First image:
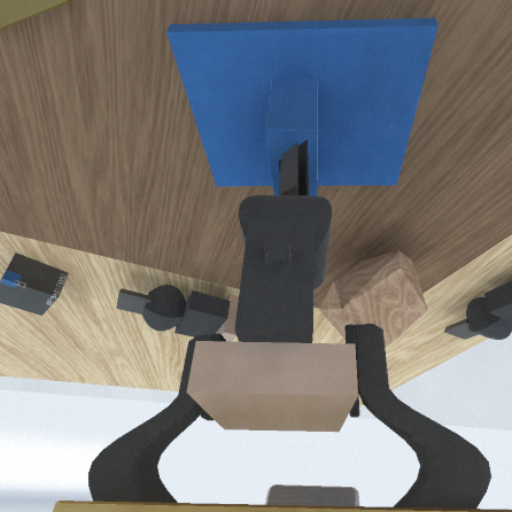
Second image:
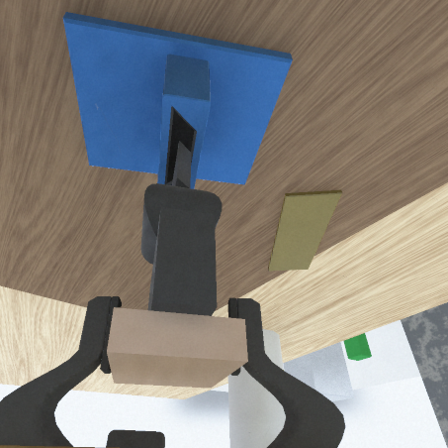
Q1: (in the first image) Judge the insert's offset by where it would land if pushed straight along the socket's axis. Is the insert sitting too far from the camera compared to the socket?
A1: No
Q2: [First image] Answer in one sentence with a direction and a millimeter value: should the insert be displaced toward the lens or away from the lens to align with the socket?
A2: It should be displaced 6.1 mm away from the lens.
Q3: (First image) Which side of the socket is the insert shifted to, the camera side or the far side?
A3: The camera side, 6.1 mm.
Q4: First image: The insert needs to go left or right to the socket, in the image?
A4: Right
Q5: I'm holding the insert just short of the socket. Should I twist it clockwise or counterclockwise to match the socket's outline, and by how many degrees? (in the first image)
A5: Counterclockwise, 2 degrees.
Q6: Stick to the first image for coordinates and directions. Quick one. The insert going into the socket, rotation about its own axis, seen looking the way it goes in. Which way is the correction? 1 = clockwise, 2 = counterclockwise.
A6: 2
